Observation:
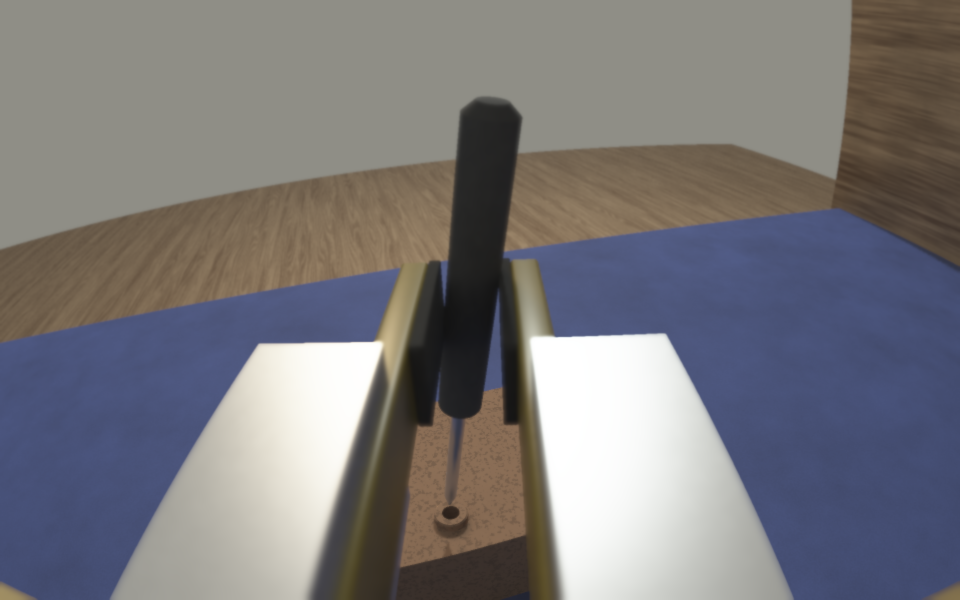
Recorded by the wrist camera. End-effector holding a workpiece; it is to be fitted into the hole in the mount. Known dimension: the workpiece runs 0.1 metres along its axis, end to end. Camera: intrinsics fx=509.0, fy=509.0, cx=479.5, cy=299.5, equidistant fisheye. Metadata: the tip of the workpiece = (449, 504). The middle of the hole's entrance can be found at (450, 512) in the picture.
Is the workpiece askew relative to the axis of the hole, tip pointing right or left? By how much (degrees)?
Left, 7°
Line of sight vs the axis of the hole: 39°
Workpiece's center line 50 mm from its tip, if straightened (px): (430, 344)
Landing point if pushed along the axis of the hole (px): (450, 514)
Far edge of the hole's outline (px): (449, 506)
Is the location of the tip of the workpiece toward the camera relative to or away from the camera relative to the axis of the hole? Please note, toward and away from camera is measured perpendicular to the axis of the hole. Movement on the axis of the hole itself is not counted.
Toward
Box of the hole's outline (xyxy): [442, 506, 459, 519]
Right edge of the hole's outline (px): (459, 511)
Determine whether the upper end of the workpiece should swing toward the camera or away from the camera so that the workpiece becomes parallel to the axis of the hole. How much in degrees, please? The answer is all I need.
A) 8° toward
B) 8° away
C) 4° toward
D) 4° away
B
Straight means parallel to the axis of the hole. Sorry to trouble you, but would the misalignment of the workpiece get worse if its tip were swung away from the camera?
Yes
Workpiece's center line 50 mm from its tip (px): (464, 364)
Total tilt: 11°
